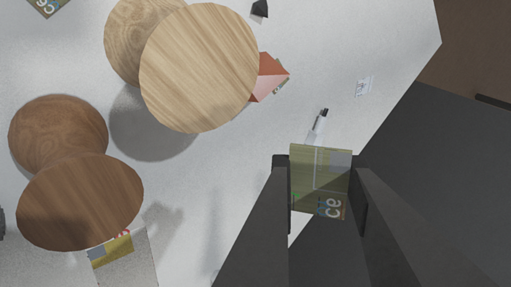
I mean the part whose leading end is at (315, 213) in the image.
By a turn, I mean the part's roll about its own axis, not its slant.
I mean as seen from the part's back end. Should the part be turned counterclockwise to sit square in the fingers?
yes
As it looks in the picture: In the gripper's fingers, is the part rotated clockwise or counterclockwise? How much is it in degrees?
13 degrees clockwise
